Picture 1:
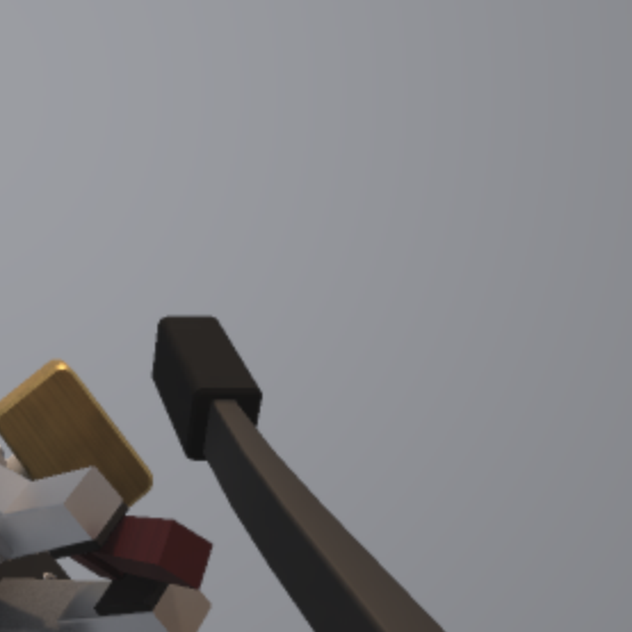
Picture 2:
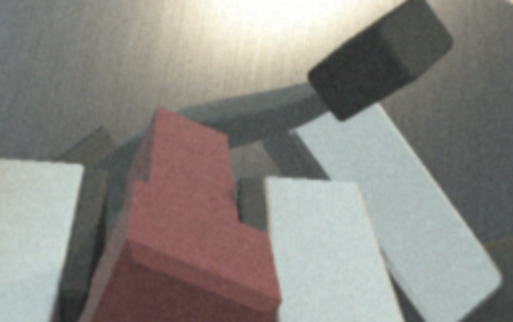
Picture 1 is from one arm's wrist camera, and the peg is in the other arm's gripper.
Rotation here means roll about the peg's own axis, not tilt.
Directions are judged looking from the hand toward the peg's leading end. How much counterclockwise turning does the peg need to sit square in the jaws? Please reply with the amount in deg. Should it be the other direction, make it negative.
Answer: 19

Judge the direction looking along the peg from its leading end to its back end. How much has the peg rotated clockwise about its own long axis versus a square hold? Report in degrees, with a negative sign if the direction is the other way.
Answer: -19

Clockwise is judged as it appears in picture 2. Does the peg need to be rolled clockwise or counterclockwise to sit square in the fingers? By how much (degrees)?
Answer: Counterclockwise, 19°

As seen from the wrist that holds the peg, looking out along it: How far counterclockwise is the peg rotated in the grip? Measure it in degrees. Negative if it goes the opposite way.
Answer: -19
